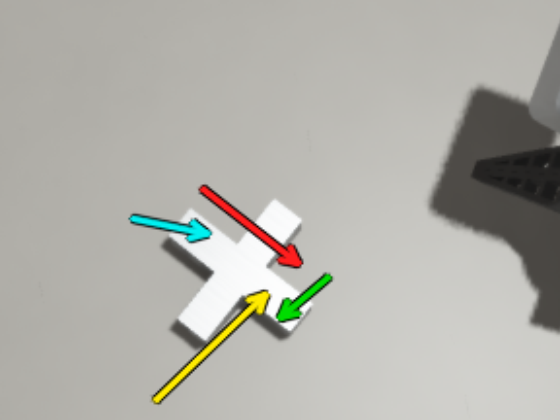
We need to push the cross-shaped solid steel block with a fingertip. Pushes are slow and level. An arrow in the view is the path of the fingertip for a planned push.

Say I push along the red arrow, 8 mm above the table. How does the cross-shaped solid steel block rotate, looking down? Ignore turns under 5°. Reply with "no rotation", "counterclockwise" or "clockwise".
clockwise

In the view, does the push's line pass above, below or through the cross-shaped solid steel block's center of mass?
Above it

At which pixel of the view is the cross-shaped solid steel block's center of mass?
(240, 273)

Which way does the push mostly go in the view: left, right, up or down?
right
